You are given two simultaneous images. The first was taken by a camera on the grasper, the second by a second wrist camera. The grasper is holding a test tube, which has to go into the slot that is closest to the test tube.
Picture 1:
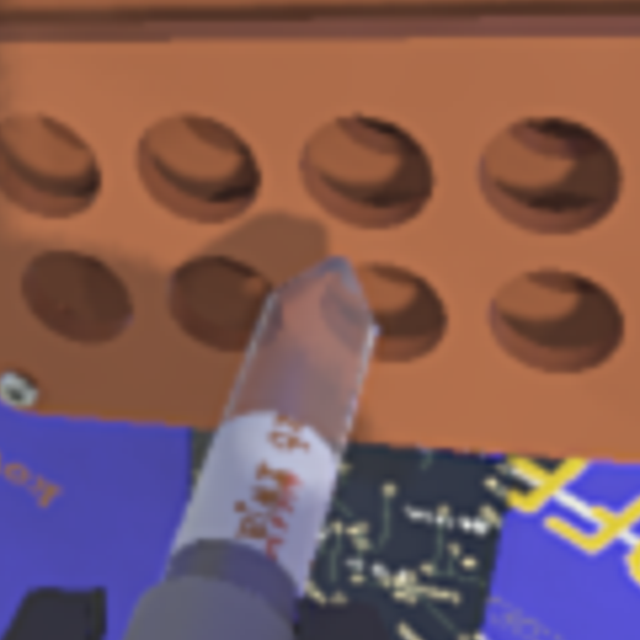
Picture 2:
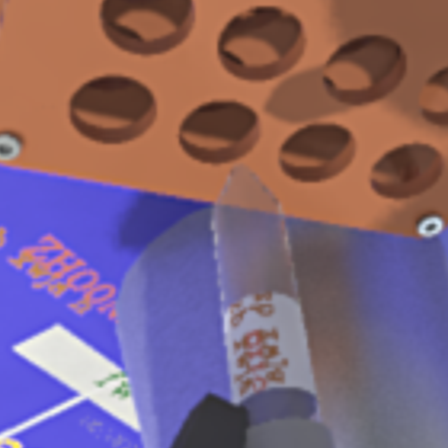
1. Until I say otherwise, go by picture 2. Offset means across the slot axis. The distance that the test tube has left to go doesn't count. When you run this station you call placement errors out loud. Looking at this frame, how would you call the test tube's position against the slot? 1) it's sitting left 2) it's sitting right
2
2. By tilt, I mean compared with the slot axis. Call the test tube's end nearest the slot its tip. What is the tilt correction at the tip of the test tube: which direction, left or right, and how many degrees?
Left, 3°
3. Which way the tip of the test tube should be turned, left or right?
It should be turned to the left.
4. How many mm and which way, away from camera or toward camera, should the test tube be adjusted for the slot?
3 mm away from the camera.
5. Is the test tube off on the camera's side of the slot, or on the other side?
the camera's side
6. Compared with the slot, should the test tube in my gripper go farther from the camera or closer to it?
It should go farther from the camera.
